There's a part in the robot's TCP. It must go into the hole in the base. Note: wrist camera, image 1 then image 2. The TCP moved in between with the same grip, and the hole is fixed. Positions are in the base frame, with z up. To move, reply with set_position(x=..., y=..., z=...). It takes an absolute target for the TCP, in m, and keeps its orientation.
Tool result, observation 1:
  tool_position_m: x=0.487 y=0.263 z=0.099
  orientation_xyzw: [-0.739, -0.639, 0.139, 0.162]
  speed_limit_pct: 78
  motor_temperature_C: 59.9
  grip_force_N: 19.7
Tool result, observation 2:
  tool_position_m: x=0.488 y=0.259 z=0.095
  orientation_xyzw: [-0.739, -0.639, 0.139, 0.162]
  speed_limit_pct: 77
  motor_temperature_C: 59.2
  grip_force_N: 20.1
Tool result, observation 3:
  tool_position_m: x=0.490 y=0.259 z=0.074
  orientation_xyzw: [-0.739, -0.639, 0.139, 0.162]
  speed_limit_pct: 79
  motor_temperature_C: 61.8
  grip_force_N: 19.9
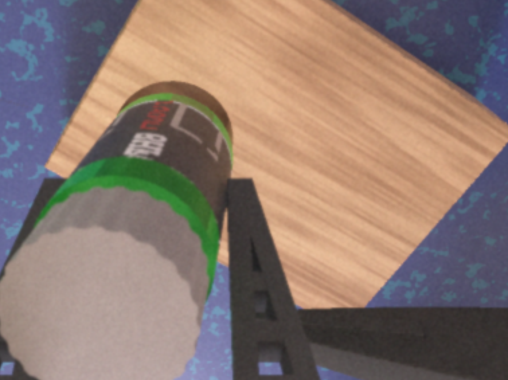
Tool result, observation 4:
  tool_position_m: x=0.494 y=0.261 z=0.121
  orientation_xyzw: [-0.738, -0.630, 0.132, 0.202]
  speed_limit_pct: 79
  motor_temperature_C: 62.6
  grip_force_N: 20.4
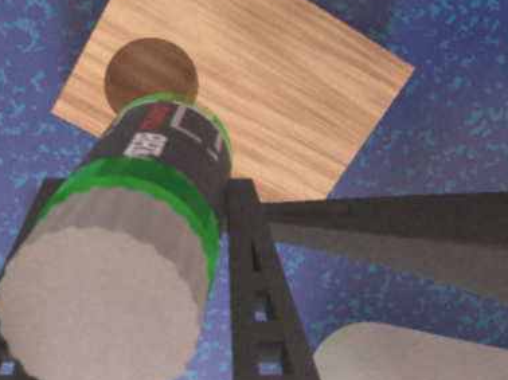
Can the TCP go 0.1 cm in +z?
set_position(x=0.494, y=0.261, z=0.122)
